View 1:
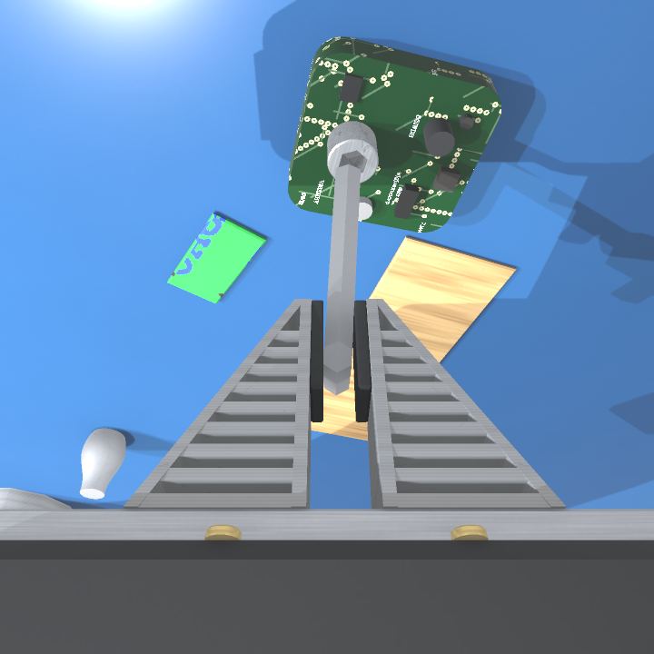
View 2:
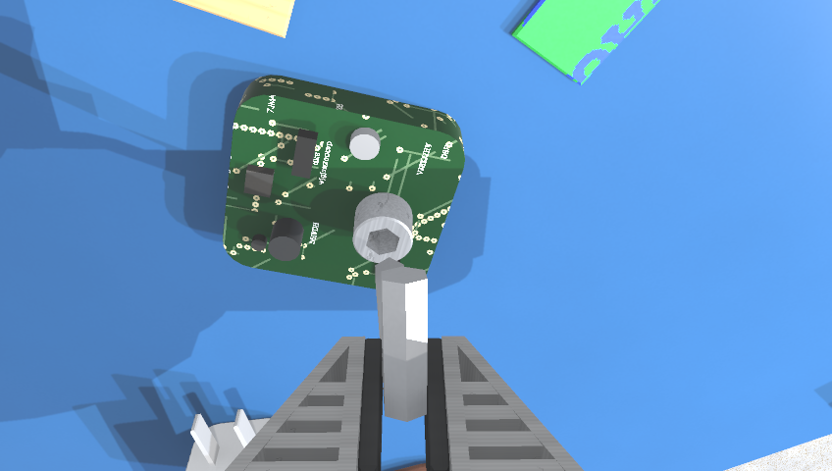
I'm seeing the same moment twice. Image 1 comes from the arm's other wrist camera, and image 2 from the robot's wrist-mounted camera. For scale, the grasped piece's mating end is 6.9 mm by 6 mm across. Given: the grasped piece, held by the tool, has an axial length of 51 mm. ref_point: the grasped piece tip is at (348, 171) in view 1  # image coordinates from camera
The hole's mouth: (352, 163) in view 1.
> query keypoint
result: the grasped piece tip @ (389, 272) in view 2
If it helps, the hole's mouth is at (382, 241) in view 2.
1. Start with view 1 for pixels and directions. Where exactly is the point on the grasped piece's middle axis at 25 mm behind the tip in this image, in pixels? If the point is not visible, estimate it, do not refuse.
(342, 264)

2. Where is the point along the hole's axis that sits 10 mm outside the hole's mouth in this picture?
(354, 186)

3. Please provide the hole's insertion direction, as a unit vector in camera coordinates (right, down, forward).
[0.00, -0.75, 0.67]

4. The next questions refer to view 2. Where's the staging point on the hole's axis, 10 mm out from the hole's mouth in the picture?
(381, 272)

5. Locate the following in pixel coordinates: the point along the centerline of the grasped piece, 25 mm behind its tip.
(396, 320)

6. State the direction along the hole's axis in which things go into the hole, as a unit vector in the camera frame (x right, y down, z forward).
[-0.02, -0.62, 0.79]

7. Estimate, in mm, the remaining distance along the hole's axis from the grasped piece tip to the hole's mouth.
7 mm

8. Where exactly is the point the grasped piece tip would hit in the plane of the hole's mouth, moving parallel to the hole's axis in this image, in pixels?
(389, 250)

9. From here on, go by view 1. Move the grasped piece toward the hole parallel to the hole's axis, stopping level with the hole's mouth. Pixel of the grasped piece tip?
(347, 155)

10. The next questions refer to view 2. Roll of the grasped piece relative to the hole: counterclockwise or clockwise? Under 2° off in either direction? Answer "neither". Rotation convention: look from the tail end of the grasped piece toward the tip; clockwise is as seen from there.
counterclockwise

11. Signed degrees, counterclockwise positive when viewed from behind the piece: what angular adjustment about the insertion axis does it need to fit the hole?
-13

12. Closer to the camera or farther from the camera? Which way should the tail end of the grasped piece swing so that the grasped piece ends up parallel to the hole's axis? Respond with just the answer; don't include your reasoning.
farther

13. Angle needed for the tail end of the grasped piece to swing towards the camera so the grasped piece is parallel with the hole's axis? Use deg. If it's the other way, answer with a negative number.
-22

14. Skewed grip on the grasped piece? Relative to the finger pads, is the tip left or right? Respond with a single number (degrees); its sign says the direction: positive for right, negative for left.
-4

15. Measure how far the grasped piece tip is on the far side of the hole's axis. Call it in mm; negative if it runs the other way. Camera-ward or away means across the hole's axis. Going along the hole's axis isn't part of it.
+2

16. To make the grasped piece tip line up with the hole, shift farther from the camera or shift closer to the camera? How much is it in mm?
2 mm closer

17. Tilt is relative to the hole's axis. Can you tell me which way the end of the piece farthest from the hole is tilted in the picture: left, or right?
Right

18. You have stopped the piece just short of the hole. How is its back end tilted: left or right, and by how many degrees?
Right, 3°

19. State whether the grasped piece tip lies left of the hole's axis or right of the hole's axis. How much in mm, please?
2 mm right

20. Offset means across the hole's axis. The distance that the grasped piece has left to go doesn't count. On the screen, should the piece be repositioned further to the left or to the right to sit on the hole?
It should be repositioned further to the left.
